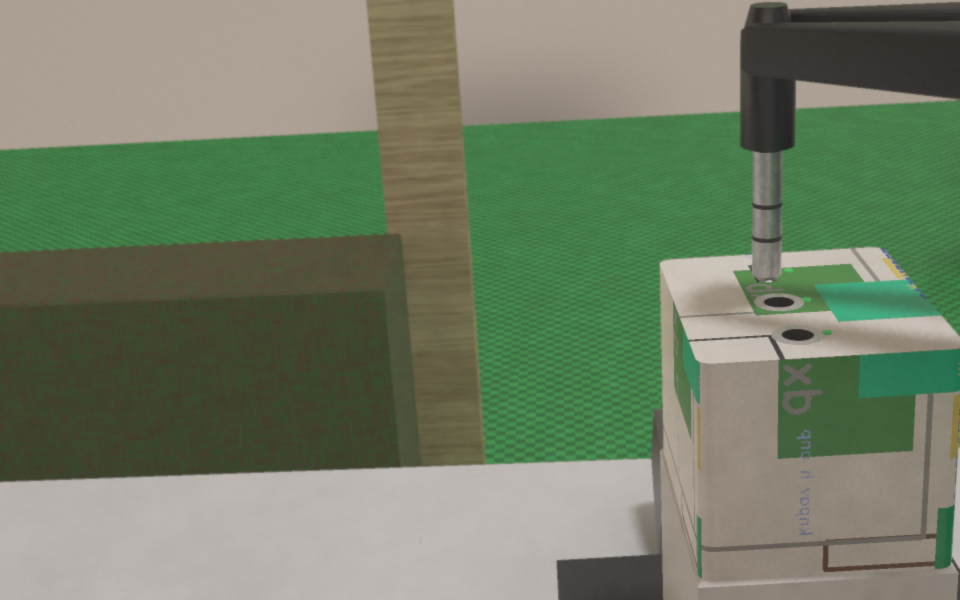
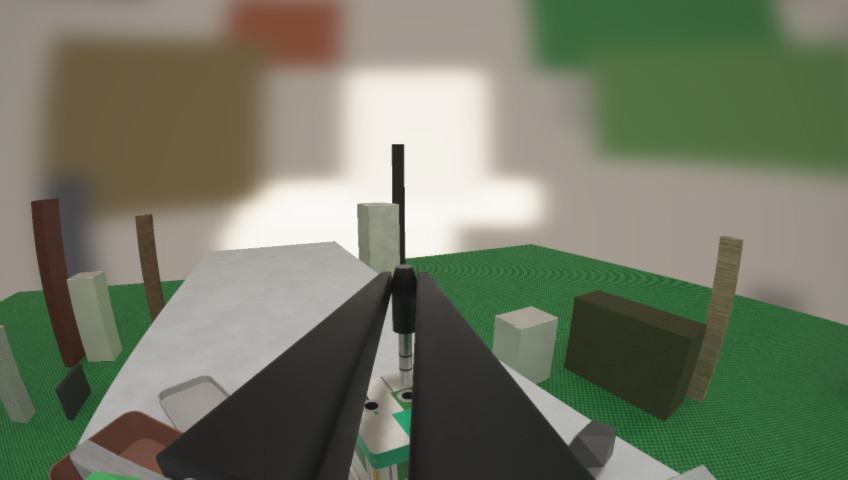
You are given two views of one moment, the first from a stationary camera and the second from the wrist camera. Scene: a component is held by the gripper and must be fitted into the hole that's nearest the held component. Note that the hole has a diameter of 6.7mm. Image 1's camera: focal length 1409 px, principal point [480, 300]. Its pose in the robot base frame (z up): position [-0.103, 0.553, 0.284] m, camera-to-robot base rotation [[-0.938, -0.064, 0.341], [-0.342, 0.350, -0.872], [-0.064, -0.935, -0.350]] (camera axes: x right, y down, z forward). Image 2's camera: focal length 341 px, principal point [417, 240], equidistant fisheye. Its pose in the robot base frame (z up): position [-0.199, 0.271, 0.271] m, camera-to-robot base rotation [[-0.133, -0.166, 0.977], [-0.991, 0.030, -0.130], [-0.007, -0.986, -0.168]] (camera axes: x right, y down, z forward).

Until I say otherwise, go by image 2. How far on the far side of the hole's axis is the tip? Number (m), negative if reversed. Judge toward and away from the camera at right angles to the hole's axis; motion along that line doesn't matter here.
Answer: +0.0026
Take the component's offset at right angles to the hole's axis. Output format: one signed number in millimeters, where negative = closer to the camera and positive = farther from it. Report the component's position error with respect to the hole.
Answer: 2.6
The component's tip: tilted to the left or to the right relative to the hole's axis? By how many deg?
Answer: 0.2° left
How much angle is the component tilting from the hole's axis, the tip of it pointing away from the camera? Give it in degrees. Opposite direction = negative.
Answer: -0.1
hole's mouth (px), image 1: [778, 302]
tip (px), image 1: [766, 277]
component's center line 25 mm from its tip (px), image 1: [767, 167]
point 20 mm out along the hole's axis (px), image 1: [779, 216]
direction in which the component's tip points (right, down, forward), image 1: [0.06, 0.94, 0.35]
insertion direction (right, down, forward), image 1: [0.06, 0.93, 0.35]
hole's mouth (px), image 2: [408, 395]
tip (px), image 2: [406, 383]
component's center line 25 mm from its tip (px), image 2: [405, 338]
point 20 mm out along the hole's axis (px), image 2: [407, 361]
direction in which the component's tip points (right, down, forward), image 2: [0.00, 0.99, 0.17]
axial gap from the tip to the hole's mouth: 0.0060 m
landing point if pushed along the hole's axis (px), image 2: [406, 392]
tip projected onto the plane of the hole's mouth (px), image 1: [766, 302]
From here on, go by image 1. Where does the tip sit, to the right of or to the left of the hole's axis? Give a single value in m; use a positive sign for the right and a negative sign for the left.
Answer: -0.0027
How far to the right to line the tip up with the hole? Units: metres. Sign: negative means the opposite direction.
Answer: +0.0027
